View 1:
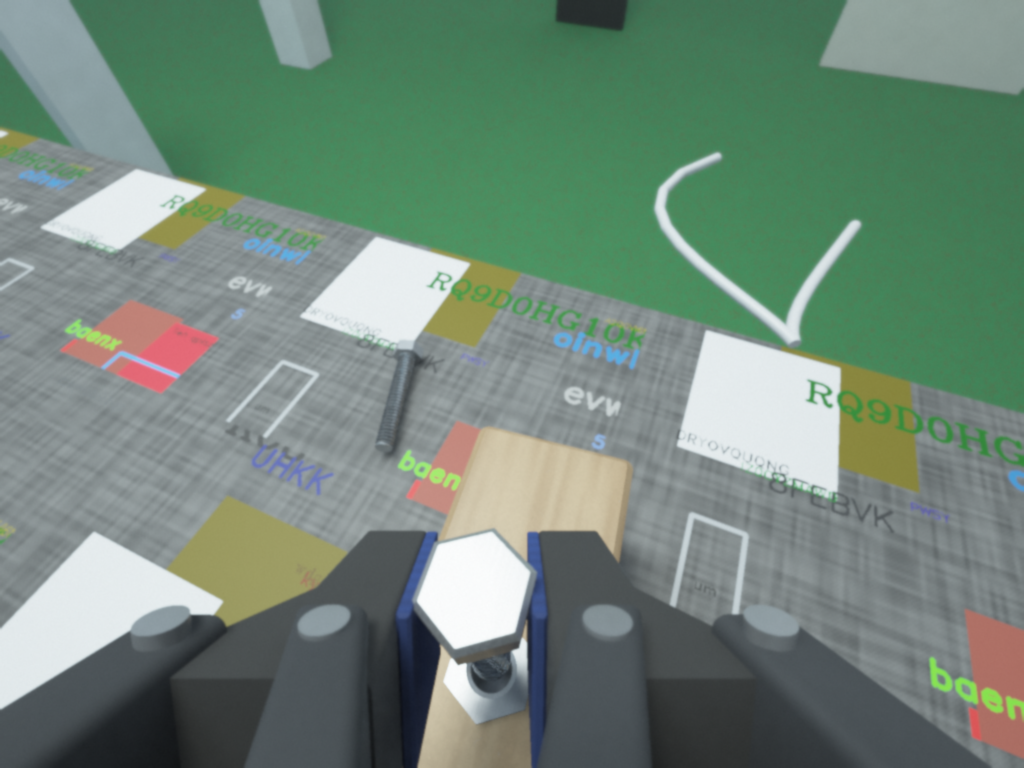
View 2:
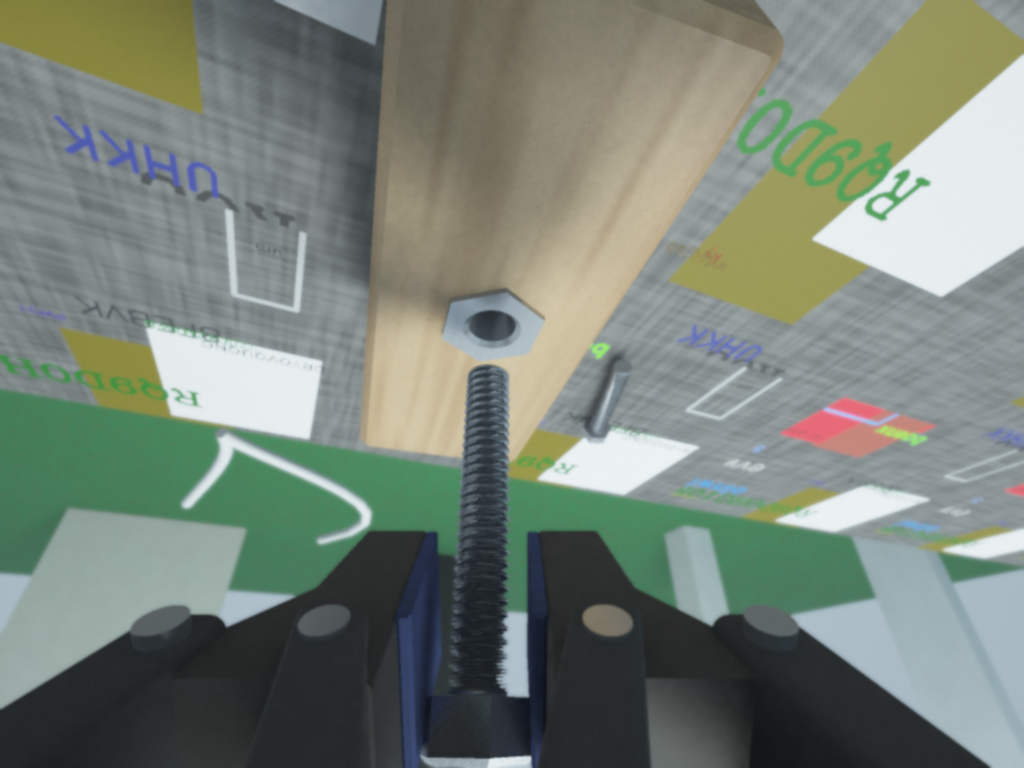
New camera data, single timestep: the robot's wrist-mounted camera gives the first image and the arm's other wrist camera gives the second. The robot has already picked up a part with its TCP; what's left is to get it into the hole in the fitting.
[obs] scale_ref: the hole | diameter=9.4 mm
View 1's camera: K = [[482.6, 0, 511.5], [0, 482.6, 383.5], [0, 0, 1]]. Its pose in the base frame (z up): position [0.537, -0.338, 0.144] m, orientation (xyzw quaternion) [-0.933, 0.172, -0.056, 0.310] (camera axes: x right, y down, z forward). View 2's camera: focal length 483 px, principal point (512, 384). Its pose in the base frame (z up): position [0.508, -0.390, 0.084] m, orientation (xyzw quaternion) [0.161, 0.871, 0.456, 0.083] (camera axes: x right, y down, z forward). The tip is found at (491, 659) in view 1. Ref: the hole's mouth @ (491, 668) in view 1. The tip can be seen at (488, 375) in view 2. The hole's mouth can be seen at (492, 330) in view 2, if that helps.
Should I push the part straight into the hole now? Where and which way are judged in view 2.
Yes. It's lined up and straight, so push it straight in.
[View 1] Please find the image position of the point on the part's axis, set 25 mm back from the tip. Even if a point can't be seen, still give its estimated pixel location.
(486, 637)
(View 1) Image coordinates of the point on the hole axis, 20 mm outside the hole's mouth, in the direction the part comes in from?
(487, 654)
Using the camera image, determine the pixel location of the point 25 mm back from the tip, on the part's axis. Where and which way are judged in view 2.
(483, 506)
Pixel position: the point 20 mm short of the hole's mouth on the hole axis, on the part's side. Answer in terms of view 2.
(489, 417)
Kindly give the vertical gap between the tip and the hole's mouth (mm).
10.7
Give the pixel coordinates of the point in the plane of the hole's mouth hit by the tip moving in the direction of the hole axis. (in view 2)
(489, 331)
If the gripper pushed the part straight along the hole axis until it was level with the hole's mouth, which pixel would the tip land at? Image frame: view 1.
(493, 665)
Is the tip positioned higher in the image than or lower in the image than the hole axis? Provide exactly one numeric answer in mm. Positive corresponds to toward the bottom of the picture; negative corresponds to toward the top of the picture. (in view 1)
-0.4
